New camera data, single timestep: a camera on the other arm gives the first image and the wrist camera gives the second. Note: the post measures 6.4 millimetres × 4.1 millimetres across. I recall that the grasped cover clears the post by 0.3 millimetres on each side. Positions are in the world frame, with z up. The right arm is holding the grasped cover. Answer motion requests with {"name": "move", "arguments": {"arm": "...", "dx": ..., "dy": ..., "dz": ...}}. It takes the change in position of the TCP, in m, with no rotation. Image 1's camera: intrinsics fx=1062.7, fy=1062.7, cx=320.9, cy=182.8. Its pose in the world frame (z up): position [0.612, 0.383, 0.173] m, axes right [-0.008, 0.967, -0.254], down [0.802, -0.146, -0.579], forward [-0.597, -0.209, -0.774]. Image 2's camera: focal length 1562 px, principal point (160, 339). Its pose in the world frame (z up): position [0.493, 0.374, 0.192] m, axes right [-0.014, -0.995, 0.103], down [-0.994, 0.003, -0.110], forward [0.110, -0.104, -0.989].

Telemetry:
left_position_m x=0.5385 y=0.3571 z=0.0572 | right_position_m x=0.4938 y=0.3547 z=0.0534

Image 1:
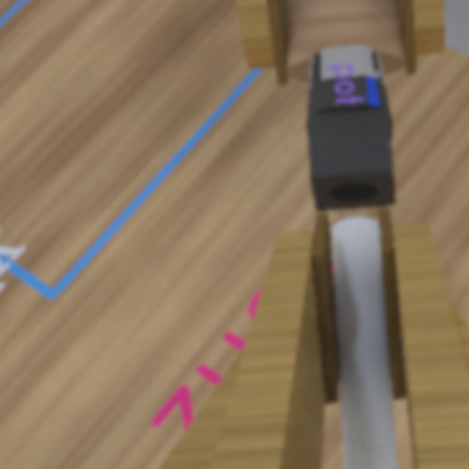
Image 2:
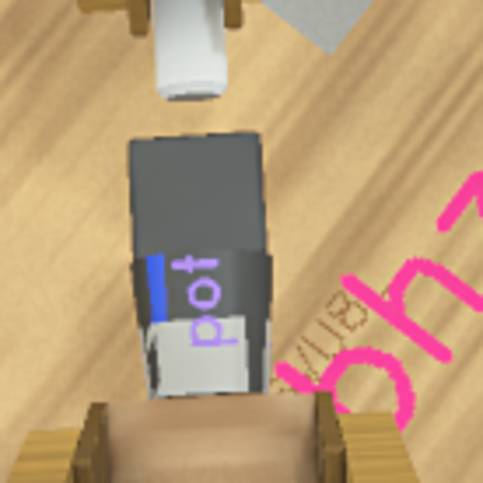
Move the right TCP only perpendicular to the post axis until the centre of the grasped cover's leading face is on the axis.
{"name": "move", "arguments": {"arm": "right", "dx": 0.0000, "dy": 0.0000, "dz": 0.0000}}
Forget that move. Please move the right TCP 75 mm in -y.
{"name": "move", "arguments": {"arm": "right", "dx": 0.0000, "dy": -0.0750, "dz": 0.0000}}
